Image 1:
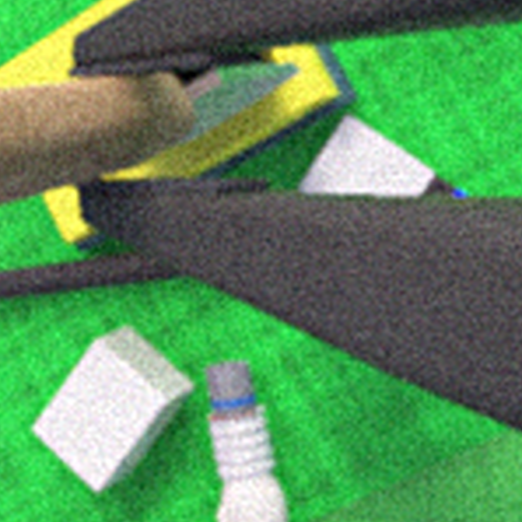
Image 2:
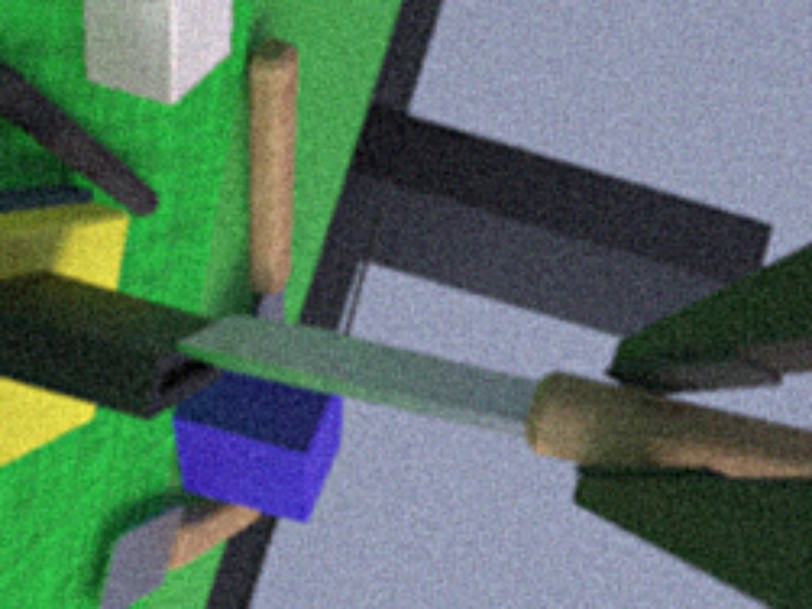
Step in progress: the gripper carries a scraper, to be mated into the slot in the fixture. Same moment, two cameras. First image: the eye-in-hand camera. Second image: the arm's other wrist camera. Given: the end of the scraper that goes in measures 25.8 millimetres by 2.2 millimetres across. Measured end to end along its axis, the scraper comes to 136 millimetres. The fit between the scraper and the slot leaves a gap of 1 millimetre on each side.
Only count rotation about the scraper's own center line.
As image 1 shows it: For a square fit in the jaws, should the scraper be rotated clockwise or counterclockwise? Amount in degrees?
28 deg clockwise
